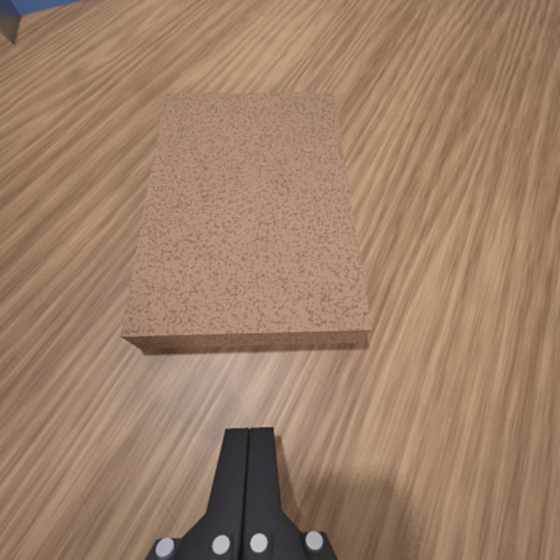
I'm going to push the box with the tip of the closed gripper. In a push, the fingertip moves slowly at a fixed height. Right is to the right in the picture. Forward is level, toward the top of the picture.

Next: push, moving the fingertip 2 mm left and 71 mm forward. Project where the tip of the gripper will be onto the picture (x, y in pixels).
[251, 286]

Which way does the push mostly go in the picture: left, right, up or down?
up

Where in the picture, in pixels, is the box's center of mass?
[250, 202]

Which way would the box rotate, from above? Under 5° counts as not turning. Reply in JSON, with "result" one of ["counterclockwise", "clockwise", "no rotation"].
{"result": "no rotation"}

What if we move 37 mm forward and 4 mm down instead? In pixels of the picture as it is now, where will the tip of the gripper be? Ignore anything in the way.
[254, 355]

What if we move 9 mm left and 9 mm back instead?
[227, 471]

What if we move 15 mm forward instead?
[251, 405]

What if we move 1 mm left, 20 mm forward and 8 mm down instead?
[251, 395]
